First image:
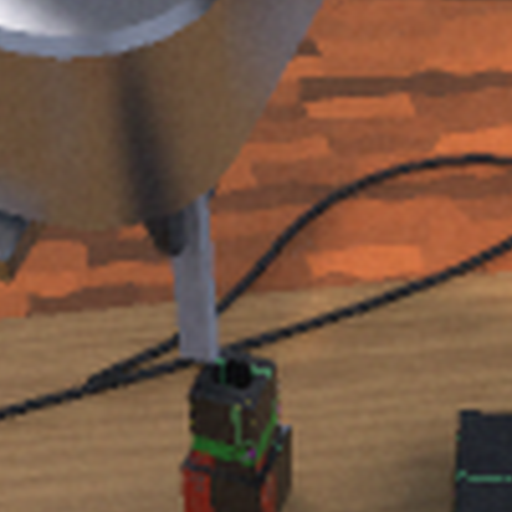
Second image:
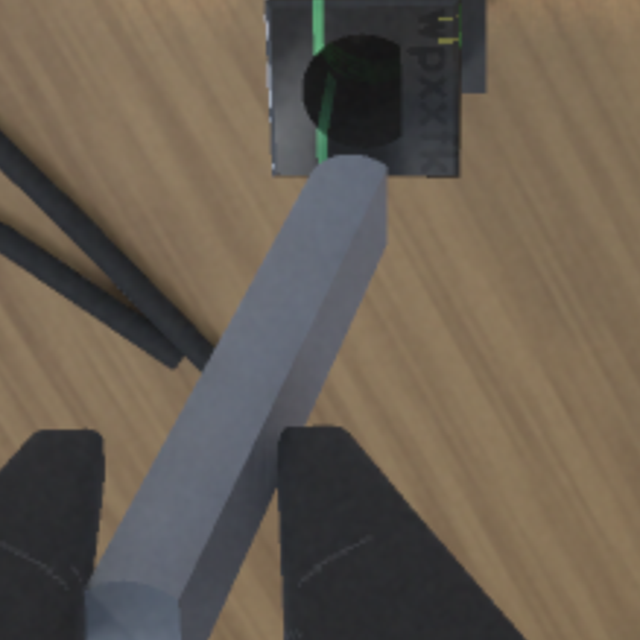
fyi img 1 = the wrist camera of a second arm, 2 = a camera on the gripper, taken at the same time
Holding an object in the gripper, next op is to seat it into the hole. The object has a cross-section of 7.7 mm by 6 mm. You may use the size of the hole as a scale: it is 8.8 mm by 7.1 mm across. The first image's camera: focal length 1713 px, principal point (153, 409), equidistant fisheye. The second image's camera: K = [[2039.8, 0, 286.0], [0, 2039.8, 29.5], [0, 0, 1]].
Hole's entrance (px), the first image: (232, 376)
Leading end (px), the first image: (199, 353)
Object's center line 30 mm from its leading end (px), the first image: (188, 220)
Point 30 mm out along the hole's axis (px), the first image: (226, 266)
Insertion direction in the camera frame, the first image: [0.07, 0.65, 0.75]
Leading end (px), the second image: (357, 201)
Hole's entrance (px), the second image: (363, 91)
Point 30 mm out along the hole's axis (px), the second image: (336, 286)
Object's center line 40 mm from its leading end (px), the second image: (173, 574)
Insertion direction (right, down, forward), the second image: [0.09, -0.34, 0.94]
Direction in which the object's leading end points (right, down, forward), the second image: [0.28, -0.43, 0.86]
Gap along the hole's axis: 3.6 mm
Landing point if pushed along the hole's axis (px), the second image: (359, 180)
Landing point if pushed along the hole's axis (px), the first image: (200, 366)

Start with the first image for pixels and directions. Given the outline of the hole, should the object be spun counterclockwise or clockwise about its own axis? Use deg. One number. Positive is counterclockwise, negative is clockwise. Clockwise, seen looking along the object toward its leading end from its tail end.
2

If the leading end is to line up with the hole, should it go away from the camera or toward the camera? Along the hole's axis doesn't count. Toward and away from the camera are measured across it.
Toward

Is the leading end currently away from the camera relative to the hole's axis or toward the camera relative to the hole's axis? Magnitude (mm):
Away, 3.2 mm

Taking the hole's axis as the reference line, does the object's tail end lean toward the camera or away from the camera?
Away

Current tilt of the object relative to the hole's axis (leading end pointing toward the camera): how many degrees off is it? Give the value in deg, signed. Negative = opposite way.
13
